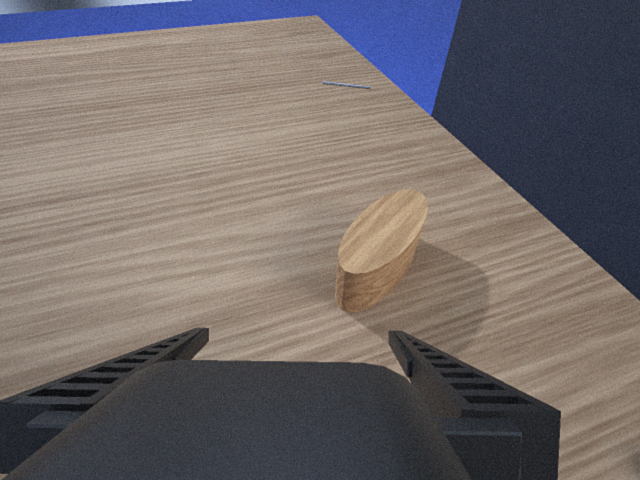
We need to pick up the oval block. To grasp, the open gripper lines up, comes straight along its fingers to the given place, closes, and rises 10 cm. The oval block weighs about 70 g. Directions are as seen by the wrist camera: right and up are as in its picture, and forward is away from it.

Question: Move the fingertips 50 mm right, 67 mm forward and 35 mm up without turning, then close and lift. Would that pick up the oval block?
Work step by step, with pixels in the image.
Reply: Open fingertips: (319, 251) and (443, 253)
Their height above the table: 28 mm
Way in: clear.
The fingers overlap it by 25 mm from their tips.
Width at the pads: 47 mm
Once gripped, the pads press on it about 10° from head-on.
Weight: about 70 g
Center of mass: (381, 248)
The pads can hold that.
Answer: Yes.

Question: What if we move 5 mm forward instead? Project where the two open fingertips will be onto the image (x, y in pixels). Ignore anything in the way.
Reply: (212, 331) and (386, 334)

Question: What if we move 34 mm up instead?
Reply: (209, 260) and (388, 262)

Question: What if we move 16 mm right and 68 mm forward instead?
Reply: (268, 305) and (391, 306)

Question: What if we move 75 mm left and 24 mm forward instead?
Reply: (81, 321) and (235, 323)

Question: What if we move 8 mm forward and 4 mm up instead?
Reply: (215, 322) and (384, 324)

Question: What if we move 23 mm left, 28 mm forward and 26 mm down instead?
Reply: (183, 368) and (333, 371)
